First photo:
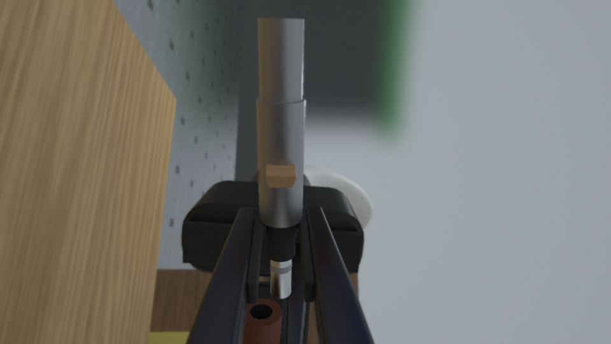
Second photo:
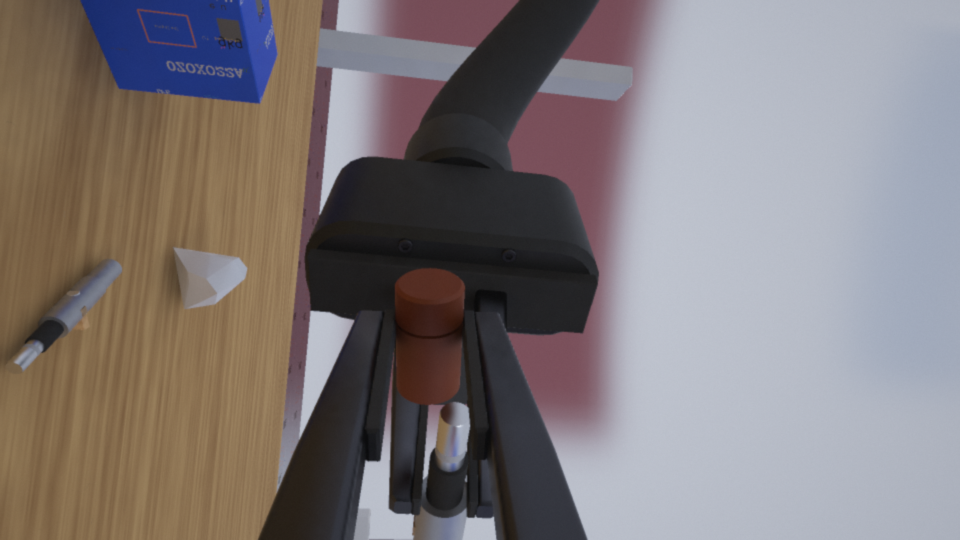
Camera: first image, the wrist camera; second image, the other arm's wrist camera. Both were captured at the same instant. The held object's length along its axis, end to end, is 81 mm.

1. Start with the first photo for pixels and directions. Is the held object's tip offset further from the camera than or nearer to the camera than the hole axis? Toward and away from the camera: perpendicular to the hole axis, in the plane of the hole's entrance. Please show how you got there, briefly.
Leading end at (280, 291), hole at (261, 311)
Gap along the axis ≈ 4.6 mm
Pushed straight in, it lands at (279, 304)
Its miss has a component of 8.1 px further from the camera
Scale that way ≈ 2.04 px/mm
Offset = 8.1 / 2.04 = 4.0 mm
Answer: further
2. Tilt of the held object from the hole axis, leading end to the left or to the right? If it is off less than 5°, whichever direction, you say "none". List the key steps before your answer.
Leading end at (280, 291)
50 mm back along its center line: (281, 143)
If it were straight, that would be at (291, 138)
The difference has a component of 10.8 px to the left
At about 3.66 px/mm, that's 10.8 / 3.66 = 3.0 mm
Its rear end leans asin(3.0 / 50) = 3° that way, so its leading end points to the right
Answer: none
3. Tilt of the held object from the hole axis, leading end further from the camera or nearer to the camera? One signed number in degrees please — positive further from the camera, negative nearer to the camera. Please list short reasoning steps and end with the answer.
If it were straight, the held object would be seen about 55° from end-on
It's seen about 49° from end-on
Its rear end leans 55 - 49 = 6° nearer to the camera, so its leading end points further from the camera
Answer: 6
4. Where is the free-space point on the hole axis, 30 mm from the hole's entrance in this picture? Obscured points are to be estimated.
(265, 223)
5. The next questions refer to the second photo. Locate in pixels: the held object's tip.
(455, 413)
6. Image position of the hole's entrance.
(428, 383)
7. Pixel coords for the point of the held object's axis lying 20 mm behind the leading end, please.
(447, 473)
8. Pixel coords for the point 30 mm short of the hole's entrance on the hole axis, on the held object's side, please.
(426, 483)
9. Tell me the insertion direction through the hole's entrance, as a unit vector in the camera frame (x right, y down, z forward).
[0.06, -0.88, -0.48]
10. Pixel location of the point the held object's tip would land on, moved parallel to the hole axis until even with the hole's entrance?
(456, 396)
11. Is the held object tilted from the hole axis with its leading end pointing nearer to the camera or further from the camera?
nearer
